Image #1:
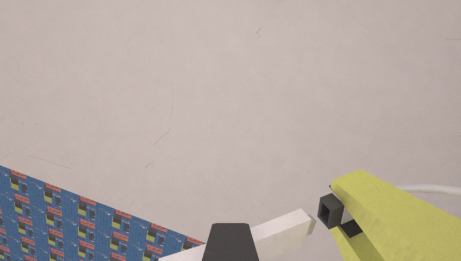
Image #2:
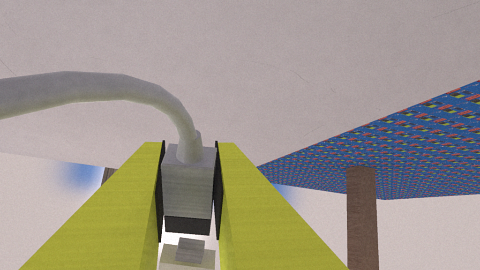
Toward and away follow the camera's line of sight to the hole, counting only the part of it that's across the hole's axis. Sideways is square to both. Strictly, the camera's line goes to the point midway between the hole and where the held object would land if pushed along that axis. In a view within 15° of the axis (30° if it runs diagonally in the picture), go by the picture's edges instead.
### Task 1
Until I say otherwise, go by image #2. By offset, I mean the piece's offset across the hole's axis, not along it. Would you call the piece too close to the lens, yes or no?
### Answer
Yes
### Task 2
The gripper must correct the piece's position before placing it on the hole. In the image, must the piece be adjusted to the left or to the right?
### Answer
To the left
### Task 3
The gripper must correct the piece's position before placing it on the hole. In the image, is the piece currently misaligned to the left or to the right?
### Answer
To the right
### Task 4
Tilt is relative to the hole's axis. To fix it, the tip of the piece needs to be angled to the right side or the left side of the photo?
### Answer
It needs to be angled to the left side.
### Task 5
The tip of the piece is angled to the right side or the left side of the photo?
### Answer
It is angled to the right side.
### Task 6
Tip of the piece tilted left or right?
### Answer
Right
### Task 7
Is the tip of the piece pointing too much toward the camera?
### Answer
No
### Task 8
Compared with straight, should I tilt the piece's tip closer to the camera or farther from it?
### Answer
Closer to the camera.
